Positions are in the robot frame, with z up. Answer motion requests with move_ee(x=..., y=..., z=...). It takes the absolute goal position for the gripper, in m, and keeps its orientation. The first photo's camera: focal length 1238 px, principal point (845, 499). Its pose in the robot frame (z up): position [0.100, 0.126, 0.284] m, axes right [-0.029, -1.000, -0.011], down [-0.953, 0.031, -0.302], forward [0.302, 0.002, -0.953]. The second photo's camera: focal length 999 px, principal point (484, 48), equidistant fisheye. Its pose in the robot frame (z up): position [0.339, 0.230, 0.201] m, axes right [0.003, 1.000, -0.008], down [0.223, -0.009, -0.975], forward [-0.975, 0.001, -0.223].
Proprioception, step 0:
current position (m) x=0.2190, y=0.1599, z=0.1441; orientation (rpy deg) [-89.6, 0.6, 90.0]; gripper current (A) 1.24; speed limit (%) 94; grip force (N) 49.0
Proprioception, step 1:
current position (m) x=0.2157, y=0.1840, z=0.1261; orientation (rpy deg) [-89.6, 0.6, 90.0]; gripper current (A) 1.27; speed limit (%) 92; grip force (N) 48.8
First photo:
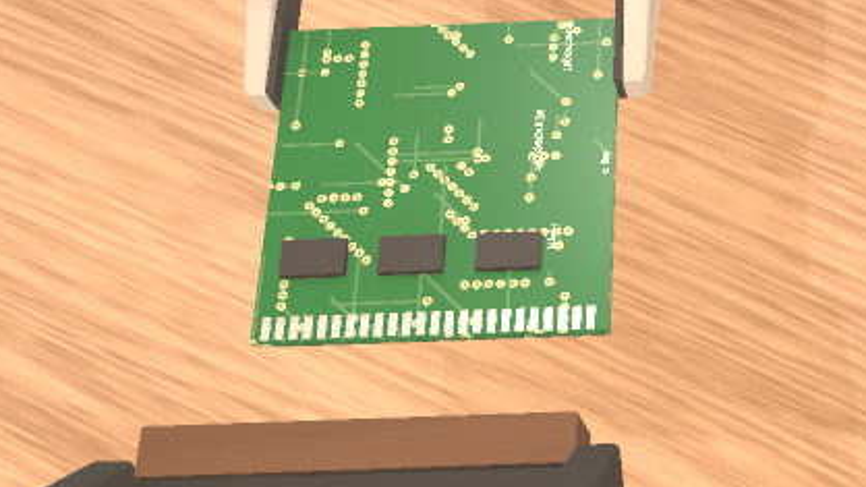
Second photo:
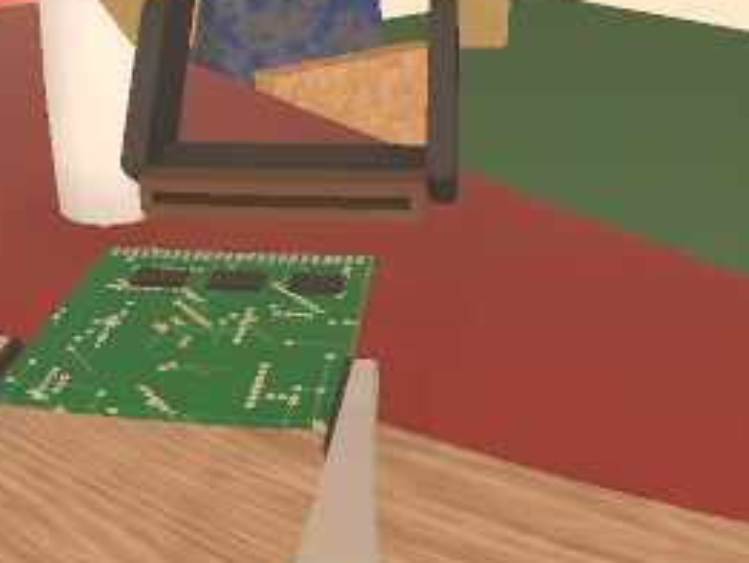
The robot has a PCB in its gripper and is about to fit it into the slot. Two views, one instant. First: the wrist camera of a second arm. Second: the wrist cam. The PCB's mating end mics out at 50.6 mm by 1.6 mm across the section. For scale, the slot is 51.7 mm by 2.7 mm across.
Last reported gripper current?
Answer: 1.27 A
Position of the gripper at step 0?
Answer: x=0.2190, y=0.1599, z=0.1441
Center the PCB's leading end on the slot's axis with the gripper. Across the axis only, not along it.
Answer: move_ee(x=0.2157, y=0.1893, z=0.1308)
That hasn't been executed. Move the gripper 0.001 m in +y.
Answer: move_ee(x=0.2157, y=0.1850, z=0.1261)
